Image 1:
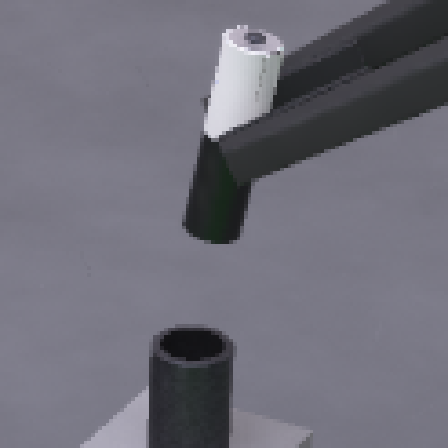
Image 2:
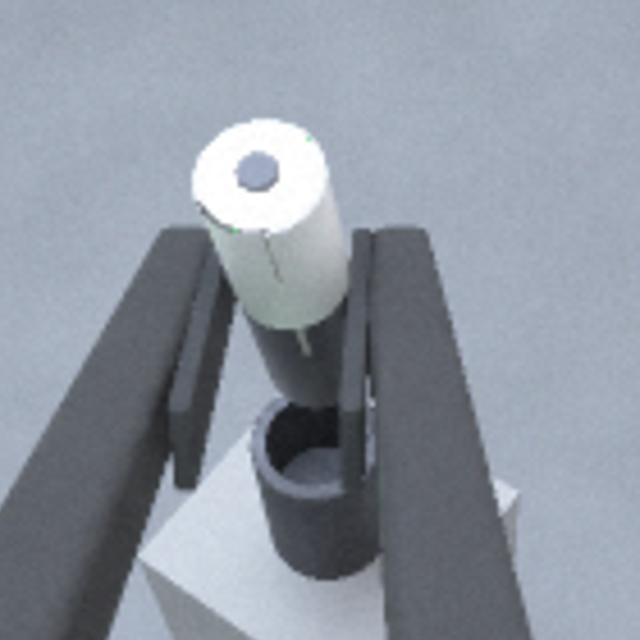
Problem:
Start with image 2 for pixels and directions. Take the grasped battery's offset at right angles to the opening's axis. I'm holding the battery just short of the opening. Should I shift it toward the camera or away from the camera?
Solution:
I should shift it away from the camera.
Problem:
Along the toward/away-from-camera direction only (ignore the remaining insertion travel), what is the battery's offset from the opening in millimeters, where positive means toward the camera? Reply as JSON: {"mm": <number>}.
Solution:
{"mm": 4.5}
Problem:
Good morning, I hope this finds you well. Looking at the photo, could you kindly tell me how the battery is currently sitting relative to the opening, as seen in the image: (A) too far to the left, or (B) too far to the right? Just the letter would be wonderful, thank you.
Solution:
B
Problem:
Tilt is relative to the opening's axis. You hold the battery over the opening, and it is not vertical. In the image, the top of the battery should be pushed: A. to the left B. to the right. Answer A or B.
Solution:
B
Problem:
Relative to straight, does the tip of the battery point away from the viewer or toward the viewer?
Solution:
away
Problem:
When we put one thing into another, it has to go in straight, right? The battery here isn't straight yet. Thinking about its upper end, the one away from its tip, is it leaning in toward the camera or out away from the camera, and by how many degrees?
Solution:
In toward the camera, 9 degrees.
